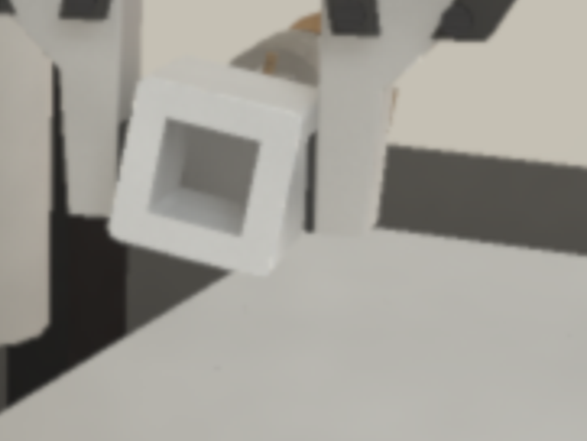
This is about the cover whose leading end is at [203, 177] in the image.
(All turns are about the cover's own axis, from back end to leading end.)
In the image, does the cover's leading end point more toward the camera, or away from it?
toward
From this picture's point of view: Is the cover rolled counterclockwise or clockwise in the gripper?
clockwise
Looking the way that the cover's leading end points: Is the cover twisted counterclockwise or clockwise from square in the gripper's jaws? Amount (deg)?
counterclockwise, 10°
